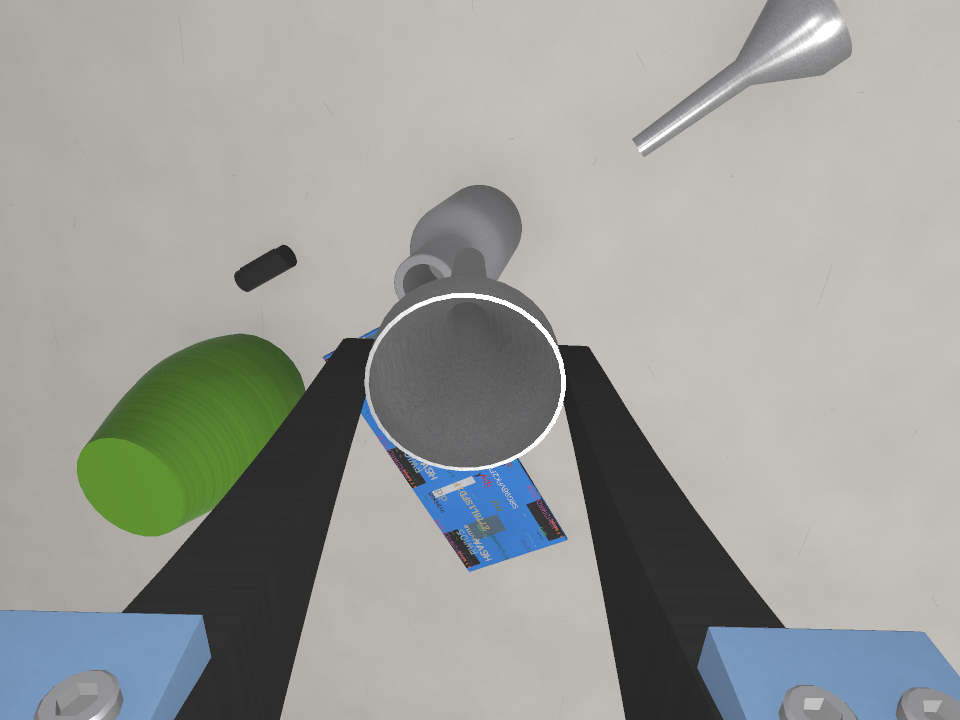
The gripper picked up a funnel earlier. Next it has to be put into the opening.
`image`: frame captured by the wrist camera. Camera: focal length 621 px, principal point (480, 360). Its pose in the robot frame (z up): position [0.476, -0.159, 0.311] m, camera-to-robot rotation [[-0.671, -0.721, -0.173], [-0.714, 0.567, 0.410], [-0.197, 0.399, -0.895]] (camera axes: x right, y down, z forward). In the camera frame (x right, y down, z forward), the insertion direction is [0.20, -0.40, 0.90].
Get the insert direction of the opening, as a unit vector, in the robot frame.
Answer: [0.00, 0.00, -1.00]

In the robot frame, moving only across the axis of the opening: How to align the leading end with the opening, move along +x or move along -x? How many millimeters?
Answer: +x, 2.8 mm

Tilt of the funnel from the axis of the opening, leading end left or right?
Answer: Left

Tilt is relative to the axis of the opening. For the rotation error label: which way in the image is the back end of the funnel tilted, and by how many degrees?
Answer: Right, 12°

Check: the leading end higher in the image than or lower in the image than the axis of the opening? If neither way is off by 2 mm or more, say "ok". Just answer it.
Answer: Higher

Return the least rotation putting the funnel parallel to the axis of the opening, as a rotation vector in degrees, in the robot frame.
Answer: [-7, 9, 0]

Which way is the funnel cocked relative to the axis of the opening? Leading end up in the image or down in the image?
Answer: Up

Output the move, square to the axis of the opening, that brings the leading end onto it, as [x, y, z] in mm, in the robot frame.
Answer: [2.8, 28.2, 0.0]

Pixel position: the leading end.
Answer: (469, 262)

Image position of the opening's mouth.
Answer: (425, 286)

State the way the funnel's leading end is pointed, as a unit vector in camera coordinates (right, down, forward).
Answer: [-0.01, -0.43, 0.90]

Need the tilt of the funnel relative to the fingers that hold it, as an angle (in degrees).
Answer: 0°

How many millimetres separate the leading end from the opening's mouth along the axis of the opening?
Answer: 27.0 mm

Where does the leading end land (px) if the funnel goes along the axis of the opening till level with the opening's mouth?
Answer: (486, 242)

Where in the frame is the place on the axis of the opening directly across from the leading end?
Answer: (402, 311)
